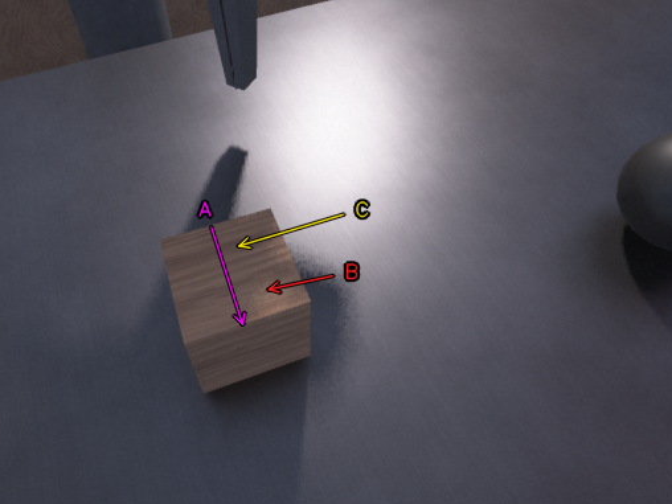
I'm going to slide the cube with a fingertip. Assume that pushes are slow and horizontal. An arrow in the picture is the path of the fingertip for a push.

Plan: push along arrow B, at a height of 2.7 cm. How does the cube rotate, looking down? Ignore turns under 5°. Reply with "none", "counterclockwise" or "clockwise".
none
